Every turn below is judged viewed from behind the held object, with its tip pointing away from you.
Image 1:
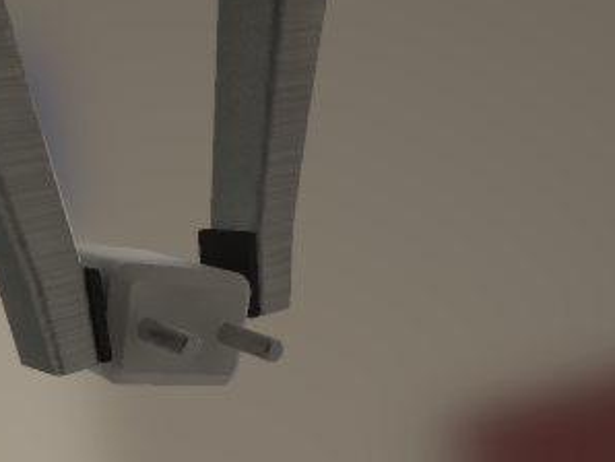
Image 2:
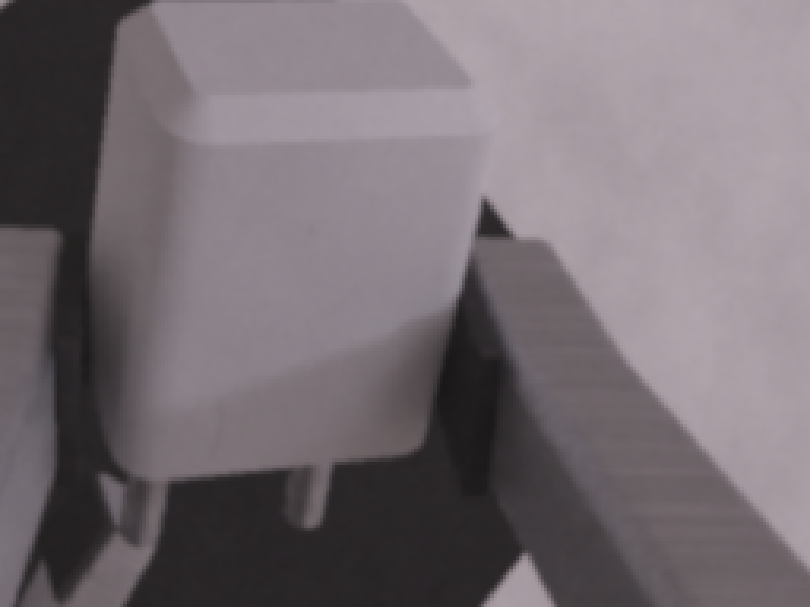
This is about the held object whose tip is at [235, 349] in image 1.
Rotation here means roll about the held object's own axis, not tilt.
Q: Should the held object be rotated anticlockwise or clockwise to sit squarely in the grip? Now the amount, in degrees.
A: clockwise, 14°
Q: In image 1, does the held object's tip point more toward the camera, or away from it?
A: toward
